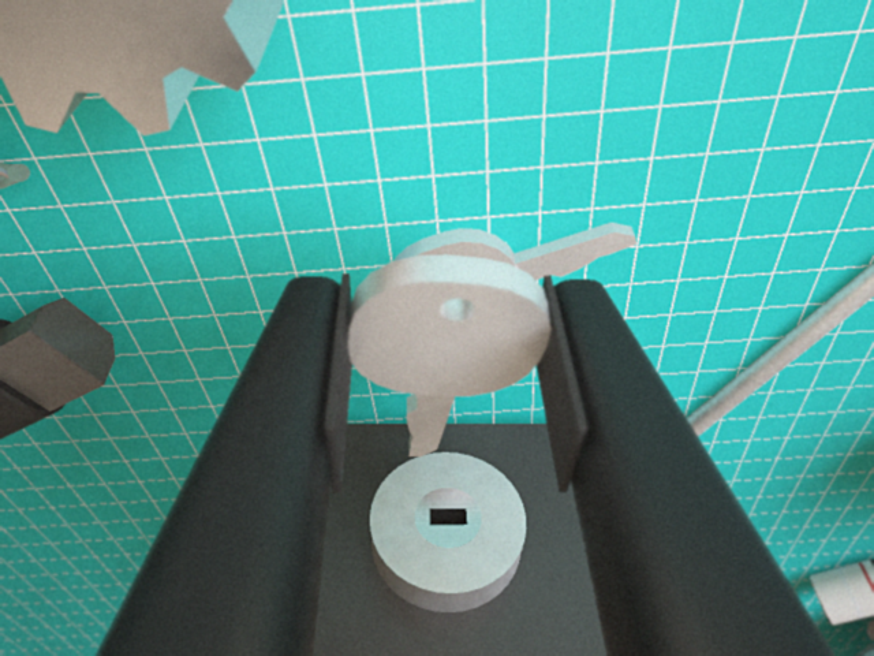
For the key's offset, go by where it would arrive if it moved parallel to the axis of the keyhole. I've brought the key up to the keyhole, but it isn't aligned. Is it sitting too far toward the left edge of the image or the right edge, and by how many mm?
The left edge, 6 mm

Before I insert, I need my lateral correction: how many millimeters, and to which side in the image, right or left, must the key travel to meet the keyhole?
6 mm, right

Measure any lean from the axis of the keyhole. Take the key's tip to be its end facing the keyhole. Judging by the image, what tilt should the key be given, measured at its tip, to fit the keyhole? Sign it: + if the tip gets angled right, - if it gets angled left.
7°

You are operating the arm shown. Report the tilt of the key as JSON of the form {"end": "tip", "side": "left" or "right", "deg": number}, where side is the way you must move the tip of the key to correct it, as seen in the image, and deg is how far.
{"end": "tip", "side": "right", "deg": 7}

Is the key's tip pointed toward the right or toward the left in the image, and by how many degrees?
Toward the left, 7°

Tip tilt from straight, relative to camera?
10° away from the camera.

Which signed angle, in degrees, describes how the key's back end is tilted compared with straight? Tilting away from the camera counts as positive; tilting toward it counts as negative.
-10°
